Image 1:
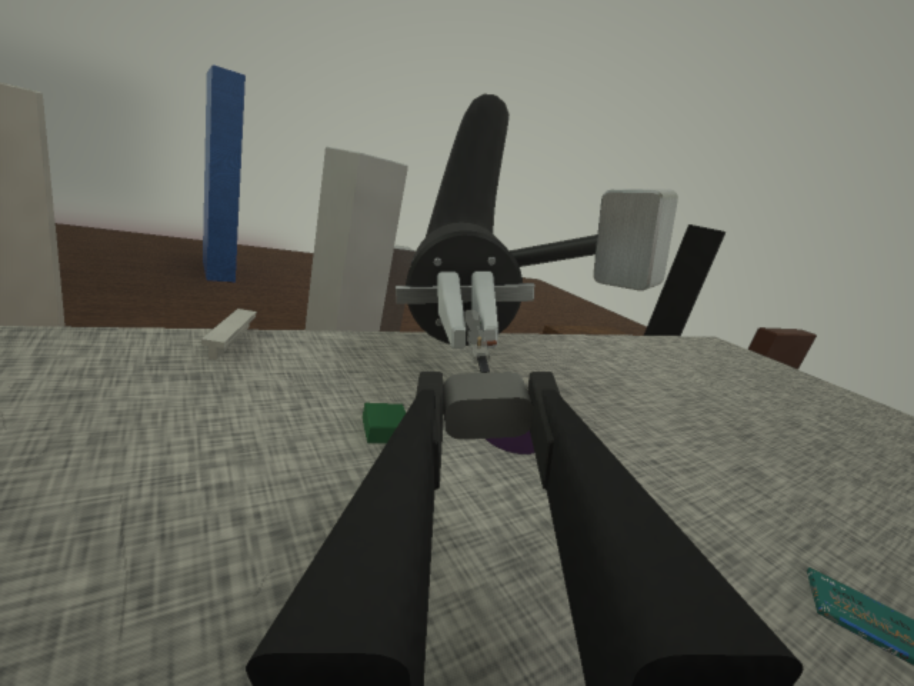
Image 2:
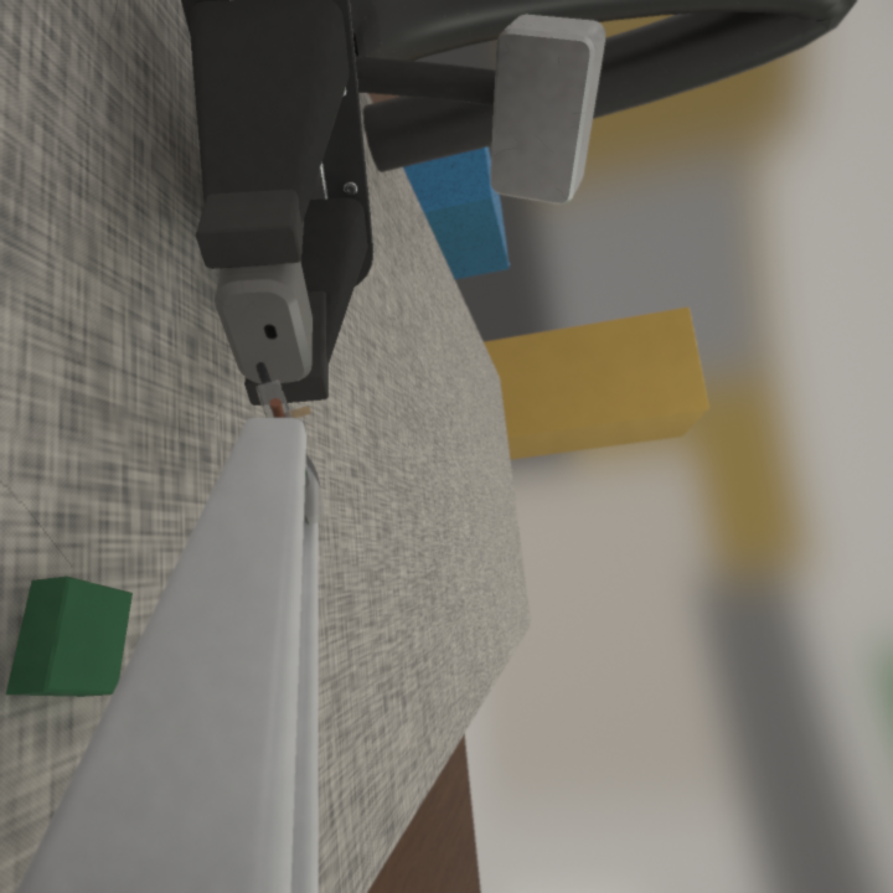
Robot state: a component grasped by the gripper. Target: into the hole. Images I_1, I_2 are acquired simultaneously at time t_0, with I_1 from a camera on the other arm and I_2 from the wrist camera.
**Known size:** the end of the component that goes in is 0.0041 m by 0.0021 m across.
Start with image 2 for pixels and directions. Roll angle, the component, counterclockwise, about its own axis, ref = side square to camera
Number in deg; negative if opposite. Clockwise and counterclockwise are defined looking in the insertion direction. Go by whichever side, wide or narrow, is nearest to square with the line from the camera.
-2
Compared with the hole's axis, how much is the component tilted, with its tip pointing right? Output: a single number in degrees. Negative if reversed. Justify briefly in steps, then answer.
Tip at [261, 368]
30 mm back along its center line: [300, 477]
If it were straight, that would be at [251, 481]
The difference has a component of 49.1 px right
At about 5.4 px/mm, that's 49.1 / 5.4 = 9.1 mm
Its tail end leans asin(9.1 / 30) = 18° that way, so its tip points left
=> -18
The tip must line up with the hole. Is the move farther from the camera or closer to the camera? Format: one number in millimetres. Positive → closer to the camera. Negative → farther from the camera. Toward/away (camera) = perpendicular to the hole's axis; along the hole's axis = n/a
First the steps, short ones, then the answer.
Image 2: tip at [261, 368], hole at [270, 332]
Image 1: tip at [485, 373], hole at [489, 385]
Let g be the gap along the axis, d the offset away from image 2's camera, and s the offset to the right in image 2
s ≈ -1.3 mm
In image 2 it looks 8.1 mm out along the axis: 0.67 g + 0.74 d + 0.01 s = 8.1
In image 1 it looks -0.5 mm across the axis (right is positive): -1.0 d - 0.04 s = -0.5
Solving: g = 11.5 mm, d = 0.6 mm
=> 0.6
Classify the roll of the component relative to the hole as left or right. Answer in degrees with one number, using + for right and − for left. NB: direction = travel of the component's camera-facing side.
2
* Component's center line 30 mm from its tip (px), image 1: [472, 325]
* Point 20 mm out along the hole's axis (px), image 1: [483, 359]
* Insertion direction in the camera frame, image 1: [0.07, 0.47, -0.88]
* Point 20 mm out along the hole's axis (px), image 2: [265, 396]
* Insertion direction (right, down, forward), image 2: [-0.12, -0.78, 0.62]
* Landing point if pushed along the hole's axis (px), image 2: [264, 333]
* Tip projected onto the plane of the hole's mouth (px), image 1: [489, 388]
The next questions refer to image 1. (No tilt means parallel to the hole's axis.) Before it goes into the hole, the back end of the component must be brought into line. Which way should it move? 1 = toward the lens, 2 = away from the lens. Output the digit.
2
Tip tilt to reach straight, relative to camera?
18° toward the camera.
